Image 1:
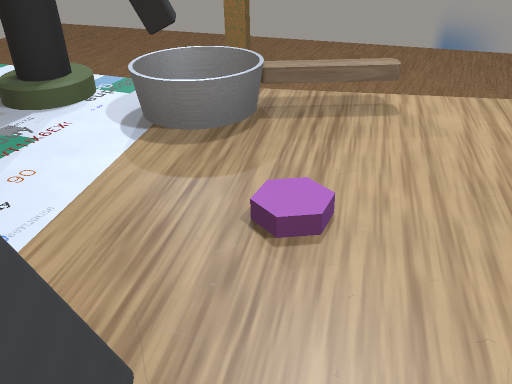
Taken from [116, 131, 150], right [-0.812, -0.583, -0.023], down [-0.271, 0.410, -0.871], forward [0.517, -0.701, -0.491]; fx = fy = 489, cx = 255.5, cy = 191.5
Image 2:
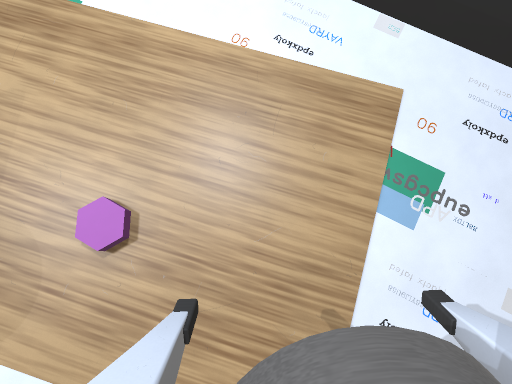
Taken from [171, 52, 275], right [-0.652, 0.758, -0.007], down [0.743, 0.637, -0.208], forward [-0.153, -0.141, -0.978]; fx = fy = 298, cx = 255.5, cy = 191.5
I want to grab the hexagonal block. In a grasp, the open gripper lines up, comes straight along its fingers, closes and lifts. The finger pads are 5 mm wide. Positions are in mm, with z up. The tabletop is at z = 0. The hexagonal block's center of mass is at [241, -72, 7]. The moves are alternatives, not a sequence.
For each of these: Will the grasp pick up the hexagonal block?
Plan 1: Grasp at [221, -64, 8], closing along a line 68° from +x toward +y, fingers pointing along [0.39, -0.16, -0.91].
No
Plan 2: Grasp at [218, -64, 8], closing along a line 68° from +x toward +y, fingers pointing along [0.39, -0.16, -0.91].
No
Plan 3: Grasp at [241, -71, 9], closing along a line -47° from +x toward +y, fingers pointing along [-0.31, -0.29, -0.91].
Yes
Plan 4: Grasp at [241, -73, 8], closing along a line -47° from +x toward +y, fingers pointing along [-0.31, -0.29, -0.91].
Yes
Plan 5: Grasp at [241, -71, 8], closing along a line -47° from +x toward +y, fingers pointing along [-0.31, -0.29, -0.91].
Yes
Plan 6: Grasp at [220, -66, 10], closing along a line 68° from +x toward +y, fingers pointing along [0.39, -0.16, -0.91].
No
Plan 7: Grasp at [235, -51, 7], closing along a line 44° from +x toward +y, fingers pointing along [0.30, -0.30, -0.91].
No
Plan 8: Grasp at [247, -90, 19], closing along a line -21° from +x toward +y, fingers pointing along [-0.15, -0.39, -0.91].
No
